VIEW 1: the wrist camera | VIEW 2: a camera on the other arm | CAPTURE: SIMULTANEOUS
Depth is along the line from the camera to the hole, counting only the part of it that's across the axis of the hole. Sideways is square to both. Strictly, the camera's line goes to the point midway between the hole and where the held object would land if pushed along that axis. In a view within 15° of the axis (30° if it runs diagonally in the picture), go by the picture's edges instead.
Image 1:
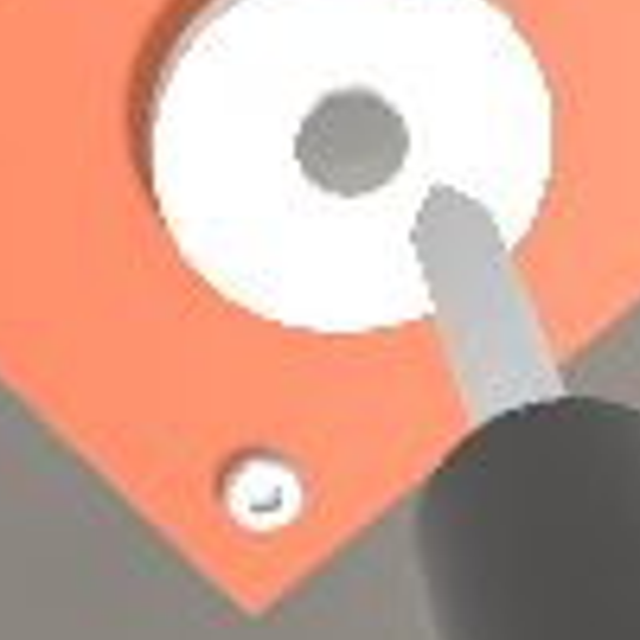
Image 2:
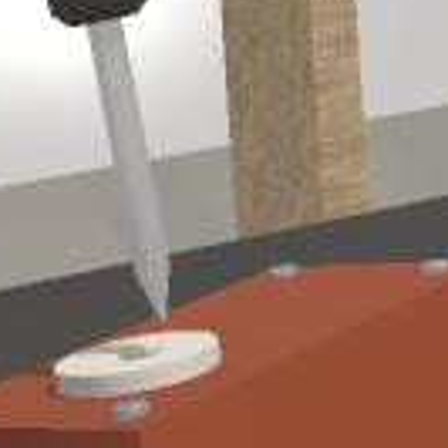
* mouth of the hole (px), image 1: [353, 149]
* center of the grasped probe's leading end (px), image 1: [436, 186]
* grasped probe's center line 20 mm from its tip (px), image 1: [495, 347]
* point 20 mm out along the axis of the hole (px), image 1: [418, 328]
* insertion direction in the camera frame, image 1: [-0.08, -0.35, 0.93]
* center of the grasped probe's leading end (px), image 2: [162, 320]
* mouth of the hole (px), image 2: [136, 353]
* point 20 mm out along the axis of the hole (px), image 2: [112, 192]
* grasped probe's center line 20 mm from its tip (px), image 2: [131, 160]
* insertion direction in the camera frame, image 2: [0.14, 0.99, 0.03]
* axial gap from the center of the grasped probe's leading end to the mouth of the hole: 3.3 mm
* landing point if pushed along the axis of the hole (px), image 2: [166, 347]
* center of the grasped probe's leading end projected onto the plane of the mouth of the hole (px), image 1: [425, 158]

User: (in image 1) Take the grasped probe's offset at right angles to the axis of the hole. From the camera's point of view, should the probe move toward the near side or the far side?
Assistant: Toward the near side.

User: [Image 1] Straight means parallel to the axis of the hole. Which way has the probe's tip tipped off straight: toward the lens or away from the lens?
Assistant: Away from the lens, by 4.0°.

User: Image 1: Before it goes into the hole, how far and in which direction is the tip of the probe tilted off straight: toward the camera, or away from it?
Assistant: 4.0° away from the camera

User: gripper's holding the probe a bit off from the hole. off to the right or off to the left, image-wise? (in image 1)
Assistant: to the right

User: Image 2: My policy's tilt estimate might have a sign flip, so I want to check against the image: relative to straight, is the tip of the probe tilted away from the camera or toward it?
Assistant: The tip is tilted toward the camera.

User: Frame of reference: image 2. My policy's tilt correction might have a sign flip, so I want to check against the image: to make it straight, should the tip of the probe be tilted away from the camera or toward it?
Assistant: The tip should be tilted away from the camera.
